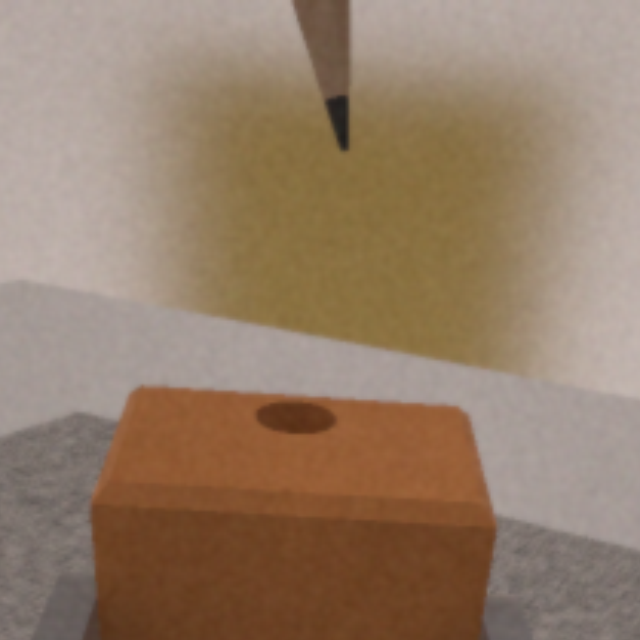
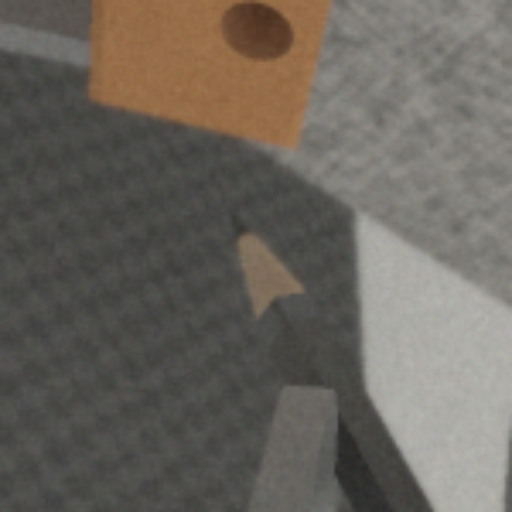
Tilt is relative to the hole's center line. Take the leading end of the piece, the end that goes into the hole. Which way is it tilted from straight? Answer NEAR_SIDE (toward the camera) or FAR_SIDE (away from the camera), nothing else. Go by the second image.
FAR_SIDE
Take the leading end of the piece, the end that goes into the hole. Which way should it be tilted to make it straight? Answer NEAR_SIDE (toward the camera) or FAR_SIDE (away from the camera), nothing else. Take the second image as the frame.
NEAR_SIDE
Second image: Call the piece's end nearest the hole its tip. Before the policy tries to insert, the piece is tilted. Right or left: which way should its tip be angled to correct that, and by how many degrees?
Right, 25 degrees
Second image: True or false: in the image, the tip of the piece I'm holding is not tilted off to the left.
False
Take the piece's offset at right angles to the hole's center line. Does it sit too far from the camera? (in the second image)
Yes.
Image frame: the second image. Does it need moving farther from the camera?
No.
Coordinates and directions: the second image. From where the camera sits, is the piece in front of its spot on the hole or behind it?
behind
